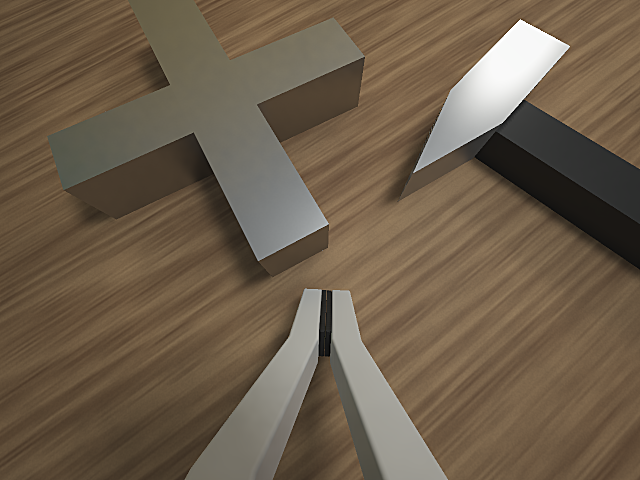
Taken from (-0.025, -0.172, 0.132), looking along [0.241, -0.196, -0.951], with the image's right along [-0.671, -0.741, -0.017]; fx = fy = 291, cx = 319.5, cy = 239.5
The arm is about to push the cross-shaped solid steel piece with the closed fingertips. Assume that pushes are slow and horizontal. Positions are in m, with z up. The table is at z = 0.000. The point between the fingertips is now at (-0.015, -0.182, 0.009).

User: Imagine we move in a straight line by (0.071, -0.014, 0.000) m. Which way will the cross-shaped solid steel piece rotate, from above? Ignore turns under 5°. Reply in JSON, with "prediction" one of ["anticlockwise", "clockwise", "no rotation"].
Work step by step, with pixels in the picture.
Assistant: The push goes from (326, 301) to (249, 171).
In the picture, it goes mostly up.
The center of mass is at (224, 119). Projected to the push's height, it's at (228, 127).
The push's line passes through the center of mass.
Pushing up, through the center of mass, slides it with almost no turn.
Answer: {"prediction": "no rotation"}

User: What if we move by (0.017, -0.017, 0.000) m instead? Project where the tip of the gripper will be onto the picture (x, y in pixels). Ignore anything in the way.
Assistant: (328, 246)

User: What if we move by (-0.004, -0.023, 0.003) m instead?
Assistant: (374, 270)

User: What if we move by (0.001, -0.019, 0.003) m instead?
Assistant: (357, 267)

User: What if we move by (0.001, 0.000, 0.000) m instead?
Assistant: (325, 299)
